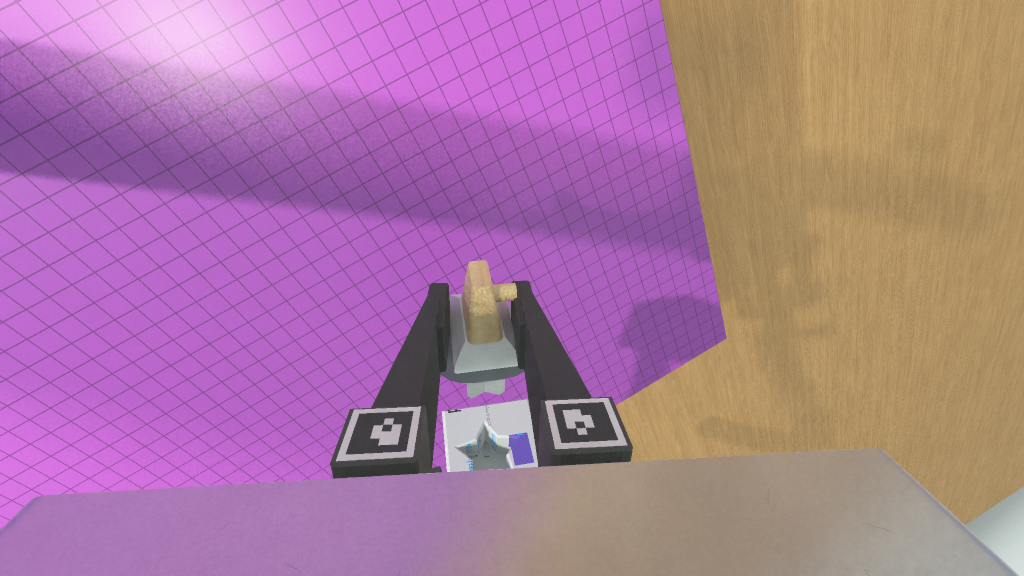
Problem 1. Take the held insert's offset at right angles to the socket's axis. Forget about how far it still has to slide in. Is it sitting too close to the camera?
No
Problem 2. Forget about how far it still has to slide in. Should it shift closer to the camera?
Yes
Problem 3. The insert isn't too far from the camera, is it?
Yes, it is.
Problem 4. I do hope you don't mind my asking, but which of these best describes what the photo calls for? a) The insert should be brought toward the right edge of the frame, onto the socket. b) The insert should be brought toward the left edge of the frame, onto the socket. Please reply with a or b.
a
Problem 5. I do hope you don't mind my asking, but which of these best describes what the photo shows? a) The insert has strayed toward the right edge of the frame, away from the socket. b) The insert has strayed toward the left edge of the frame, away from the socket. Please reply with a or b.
b
